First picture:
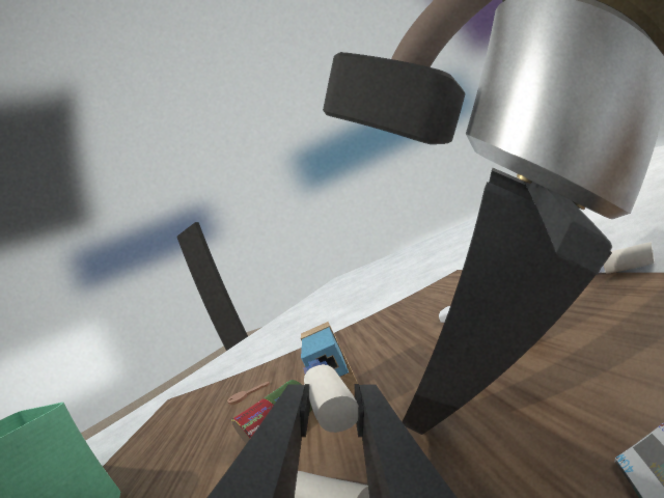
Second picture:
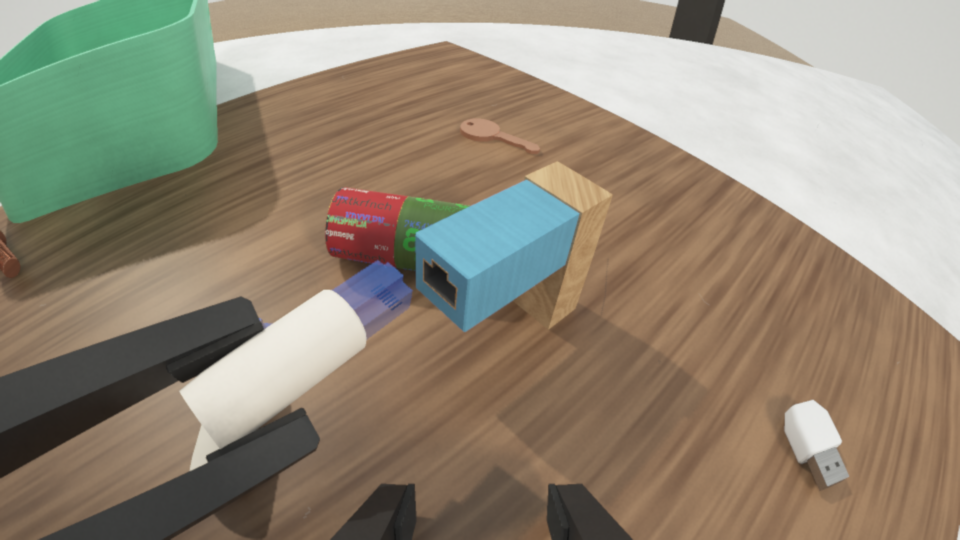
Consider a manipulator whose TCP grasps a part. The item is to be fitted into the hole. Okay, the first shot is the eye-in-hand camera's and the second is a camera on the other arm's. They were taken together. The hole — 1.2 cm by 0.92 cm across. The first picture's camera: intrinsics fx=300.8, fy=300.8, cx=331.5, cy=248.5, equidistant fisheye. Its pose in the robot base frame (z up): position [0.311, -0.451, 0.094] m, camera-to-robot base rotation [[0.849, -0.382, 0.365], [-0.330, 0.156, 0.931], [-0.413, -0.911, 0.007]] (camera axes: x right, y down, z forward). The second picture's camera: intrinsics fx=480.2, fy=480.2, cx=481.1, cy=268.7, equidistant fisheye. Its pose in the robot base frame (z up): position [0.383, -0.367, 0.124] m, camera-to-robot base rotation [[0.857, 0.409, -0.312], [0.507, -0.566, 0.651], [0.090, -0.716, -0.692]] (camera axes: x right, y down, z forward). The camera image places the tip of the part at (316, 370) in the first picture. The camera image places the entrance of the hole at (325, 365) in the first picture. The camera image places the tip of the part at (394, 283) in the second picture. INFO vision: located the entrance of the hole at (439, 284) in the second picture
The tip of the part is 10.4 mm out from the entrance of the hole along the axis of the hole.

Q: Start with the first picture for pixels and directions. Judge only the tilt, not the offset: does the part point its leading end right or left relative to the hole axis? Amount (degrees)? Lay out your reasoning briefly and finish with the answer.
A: Leading end at (316, 370)
50 mm back along its center line: (336, 410)
If it were straight, that would be at (320, 419)
The difference has a component of 17.3 px right
At about 2.92 px/mm, that's 17.3 / 2.92 = 5.9 mm
Its tail end leans asin(5.9 / 50) = 7° that way, so its leading end points left
Answer: left, 7°
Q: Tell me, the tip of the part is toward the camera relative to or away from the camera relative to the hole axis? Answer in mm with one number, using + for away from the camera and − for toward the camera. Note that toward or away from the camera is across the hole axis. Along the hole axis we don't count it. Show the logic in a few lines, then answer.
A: The first picture: leading end at (316, 370), hole at (325, 365)
The second picture: leading end at (394, 283), hole at (439, 284)
Let g be the gap along the axis, d the offset away from the first picture's camera, and s the offset to the right in the first picture
s ≈ -4.9 mm
In the first picture it looks 1.5 mm out along the axis: 0.34 g + 0.94 d + 0.04 s = 1.5
In the second picture it looks 9.1 mm out along the axis: 0.89 g + 0.44 d - 0.14 s = 9.1
Solving: g = 10.4 mm, d = -2.0 mm
Answer: -2.0
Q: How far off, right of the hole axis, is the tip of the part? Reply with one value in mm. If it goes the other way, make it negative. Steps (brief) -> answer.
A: Leading end at (316, 370), hole at (325, 365)
Gap along the axis ≈ 10.4 mm
Pushed straight in, it lands at (315, 363)
Its miss has a component of 9.3 px left
Scale that way ≈ 1.88 px/mm
Offset = 9.3 / 1.88 = 4.9 mm
Answer: -4.9
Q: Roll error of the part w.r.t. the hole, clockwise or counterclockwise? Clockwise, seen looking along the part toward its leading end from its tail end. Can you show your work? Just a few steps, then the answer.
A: Across its leading end, its midline runs from (305, 373) to (327, 366)
Matched to the hole, that would run from (305, 375) to (326, 365)
So it's rolled about 9° clockwise
Answer: clockwise
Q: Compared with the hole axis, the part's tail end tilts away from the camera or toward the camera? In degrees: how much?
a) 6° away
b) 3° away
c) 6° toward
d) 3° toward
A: d
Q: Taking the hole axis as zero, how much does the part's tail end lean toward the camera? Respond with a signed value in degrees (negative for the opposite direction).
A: 3
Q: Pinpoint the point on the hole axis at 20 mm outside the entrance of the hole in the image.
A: (327, 379)
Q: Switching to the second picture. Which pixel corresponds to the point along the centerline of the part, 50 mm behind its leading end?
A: (214, 412)
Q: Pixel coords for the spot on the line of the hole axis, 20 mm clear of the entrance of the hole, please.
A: (371, 323)
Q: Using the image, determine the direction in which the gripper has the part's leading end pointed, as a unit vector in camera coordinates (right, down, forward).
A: [0.63, -0.49, 0.60]
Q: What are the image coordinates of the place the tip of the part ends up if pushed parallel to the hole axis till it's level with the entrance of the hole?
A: (429, 264)
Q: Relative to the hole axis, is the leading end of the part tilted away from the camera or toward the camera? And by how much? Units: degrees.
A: away, 5°
